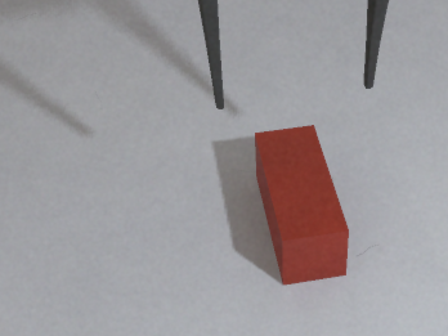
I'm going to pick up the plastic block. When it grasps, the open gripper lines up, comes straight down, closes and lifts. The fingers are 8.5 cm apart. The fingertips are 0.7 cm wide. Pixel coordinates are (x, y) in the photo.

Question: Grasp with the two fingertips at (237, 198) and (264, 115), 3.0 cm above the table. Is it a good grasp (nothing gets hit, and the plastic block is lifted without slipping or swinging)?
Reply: No.
